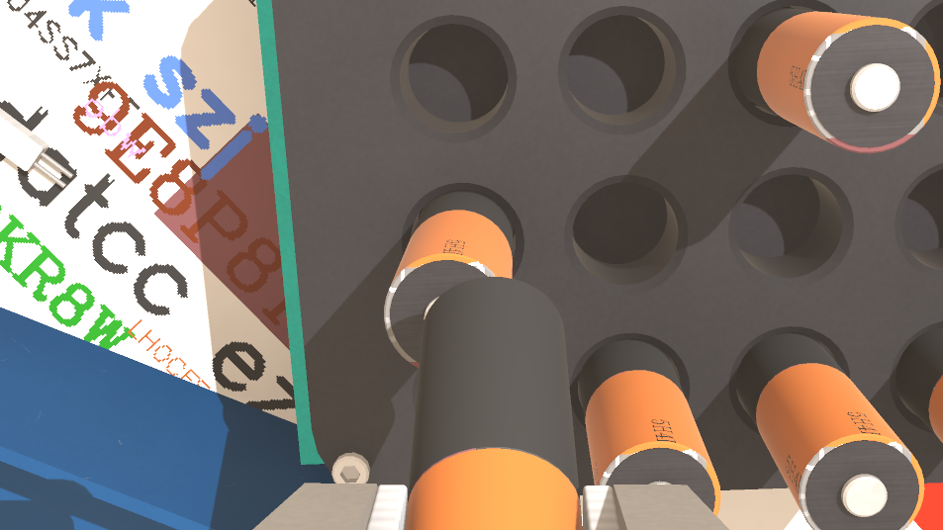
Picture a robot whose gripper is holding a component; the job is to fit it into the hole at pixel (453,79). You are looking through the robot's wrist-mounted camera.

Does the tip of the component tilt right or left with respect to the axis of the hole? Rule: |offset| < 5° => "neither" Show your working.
Tip at (493, 333)
20 mm back along its center line: (493, 470)
If it were straight, that would be at (487, 405)
The difference has a component of 5.6 px right
At about 11.78 px/mm, that's 5.6 / 11.78 = 0.5 mm
Its tail end leans asin(0.5 / 20) = 1° that way, so its tip points left
Answer: neither

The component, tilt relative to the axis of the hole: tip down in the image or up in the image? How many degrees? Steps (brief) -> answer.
Tip at (493, 333)
20 mm back along its center line: (493, 470)
If it were straight, that would be at (487, 405)
The difference has a component of 69.8 px down in the image
At about 11.01 px/mm, that's 69.8 / 11.01 = 6.3 mm
Its tail end leans asin(6.3 / 20) = 18° that way, so its tip points up in the image
Answer: Up, 18°

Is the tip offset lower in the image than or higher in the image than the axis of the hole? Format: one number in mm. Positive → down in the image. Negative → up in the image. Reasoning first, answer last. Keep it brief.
Tip at (493, 333), hole at (453, 79)
Gap along the axis ≈ 48.4 mm
Pushed straight in, it lands at (500, 231)
Its miss has a component of 151.1 px down in the image
Scale that way ≈ 7.08 px/mm
Offset = 151.1 / 7.08 = 21.3 mm
Answer: 21.3

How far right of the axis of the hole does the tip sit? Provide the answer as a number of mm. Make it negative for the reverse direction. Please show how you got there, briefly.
Tip at (493, 333), hole at (453, 79)
Gap along the axis ≈ 48.4 mm
Pushed straight in, it lands at (500, 231)
Its miss has a component of 47.2 px right
Scale that way ≈ 7.14 px/mm
Offset = 47.2 / 7.14 = 6.6 mm
Answer: 6.6
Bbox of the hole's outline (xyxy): [399, 24, 507, 133]
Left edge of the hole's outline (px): (398, 79)
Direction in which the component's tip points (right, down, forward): [0.00, -0.53, 0.85]
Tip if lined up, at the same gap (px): (425, 122)
